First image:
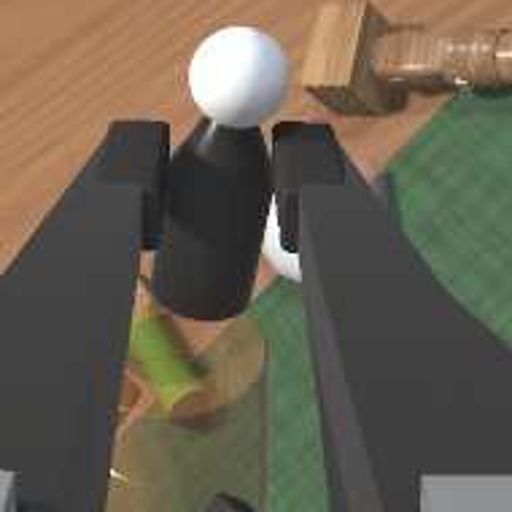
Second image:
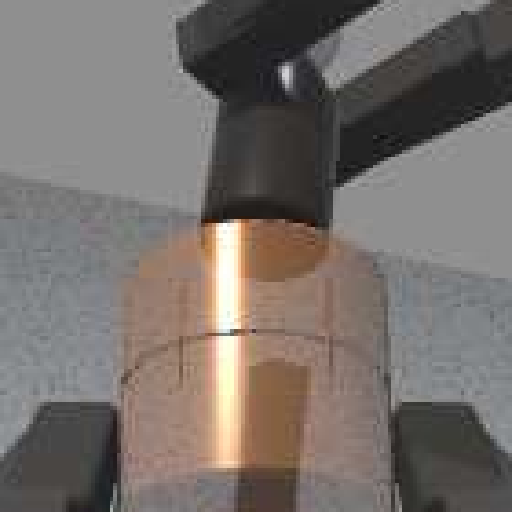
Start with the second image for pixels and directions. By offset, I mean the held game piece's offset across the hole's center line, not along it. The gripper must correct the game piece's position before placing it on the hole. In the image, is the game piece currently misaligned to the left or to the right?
To the right
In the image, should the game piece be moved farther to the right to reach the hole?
No
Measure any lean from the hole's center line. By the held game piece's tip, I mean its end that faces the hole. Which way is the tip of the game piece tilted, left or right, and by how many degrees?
Left, 6 degrees
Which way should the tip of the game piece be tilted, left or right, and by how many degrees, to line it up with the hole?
Right, 6 degrees
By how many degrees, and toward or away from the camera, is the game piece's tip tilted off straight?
8 degrees, toward the camera.
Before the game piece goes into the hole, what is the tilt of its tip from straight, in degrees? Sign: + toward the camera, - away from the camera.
+8°
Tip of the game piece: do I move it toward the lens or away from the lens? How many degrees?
Away from the lens, 8°
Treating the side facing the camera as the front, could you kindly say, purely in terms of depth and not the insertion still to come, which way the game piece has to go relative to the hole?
Toward the front
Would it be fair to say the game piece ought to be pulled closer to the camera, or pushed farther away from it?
pulled
